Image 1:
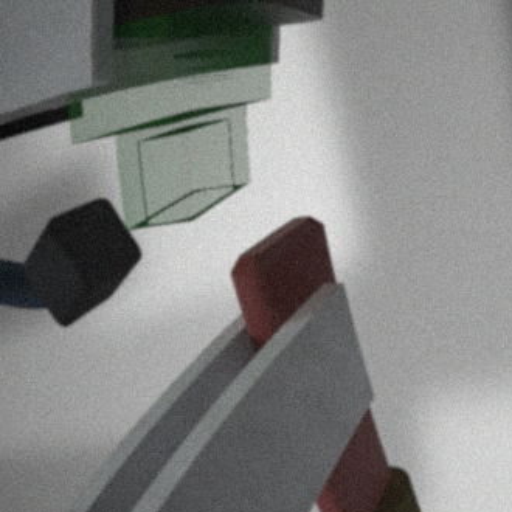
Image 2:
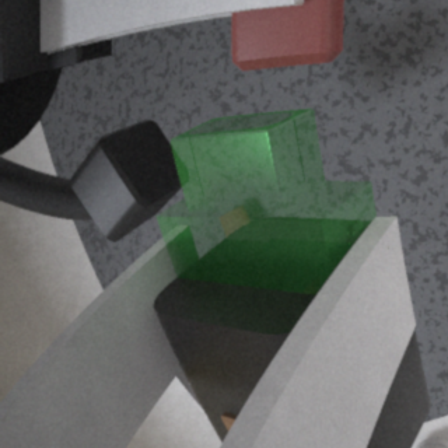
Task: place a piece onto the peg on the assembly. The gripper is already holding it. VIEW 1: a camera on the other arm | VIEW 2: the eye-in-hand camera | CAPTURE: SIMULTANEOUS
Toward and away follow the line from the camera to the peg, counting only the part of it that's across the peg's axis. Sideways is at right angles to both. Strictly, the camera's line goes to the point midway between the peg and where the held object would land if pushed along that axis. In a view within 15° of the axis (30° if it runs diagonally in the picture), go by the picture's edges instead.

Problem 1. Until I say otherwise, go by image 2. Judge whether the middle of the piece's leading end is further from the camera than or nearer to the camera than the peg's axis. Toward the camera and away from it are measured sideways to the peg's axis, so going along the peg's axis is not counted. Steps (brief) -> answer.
Image 2: leading end at (238, 123), peg at (286, 65)
Image 1: leading end at (193, 203), peg at (276, 234)
Let g be the gap along the axis, d the offset away from image 2's camera, and s the offset to the right in image 2
s ≈ -9.4 mm
In image 2 it looks 8.6 mm out along the axis: 1.0 g - 0.04 d = 8.6
In image 1 it looks -12.5 mm across the axis (right is positive): 0.46 d + 0.89 s = -12.5
Solving: g = 8.2 mm, d = -9.0 mm
Final answer: nearer
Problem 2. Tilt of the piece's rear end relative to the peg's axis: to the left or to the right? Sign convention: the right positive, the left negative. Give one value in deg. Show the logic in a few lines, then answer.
Leading end at (238, 123)
30 mm back along its center line: (275, 276)
If it were straight, that would be at (260, 284)
The difference has a component of 15.9 px to the right
At about 5.05 px/mm, that's 15.9 / 5.05 = 3.1 mm
Its rear end leans asin(3.1 / 30) = 6° that way, so its leading end points to the left
Final answer: 6
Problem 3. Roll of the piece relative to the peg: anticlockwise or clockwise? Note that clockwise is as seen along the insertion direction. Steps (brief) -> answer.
Across its leading end, its midline runs from (214, 135) to (260, 112)
Matched to the peg, that would run from (222, 133) to (252, 113)
So it's rolled about 17° anticlockwise
Final answer: anticlockwise
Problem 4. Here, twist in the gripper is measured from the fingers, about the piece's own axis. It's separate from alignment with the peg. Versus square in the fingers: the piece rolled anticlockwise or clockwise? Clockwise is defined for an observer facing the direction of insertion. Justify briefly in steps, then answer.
Across its leading end, its midline runs from (214, 135) to (260, 112)
Square in the fingers, that would run from (217, 134) to (256, 113)
So it's rolled about 8° anticlockwise
Final answer: anticlockwise
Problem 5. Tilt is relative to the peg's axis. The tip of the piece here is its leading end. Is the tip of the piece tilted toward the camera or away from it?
toward
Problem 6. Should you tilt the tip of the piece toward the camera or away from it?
away
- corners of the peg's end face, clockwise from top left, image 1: (236, 257), (294, 217), (312, 215), (256, 255)
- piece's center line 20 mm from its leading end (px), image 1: (184, 75)
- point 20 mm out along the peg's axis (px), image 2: (292, 169)
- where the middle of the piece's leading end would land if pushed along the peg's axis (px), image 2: (235, 74)
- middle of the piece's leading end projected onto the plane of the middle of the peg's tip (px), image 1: (205, 252)
